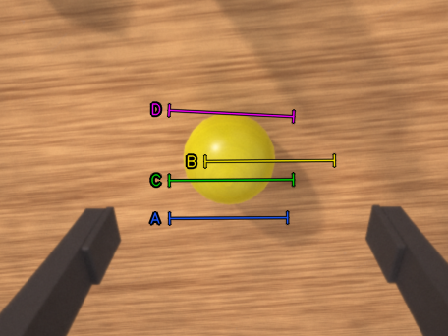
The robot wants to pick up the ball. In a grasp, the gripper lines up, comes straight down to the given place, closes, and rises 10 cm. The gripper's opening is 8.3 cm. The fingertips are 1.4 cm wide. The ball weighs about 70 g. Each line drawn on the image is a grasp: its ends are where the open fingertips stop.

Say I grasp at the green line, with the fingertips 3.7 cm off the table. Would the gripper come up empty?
No
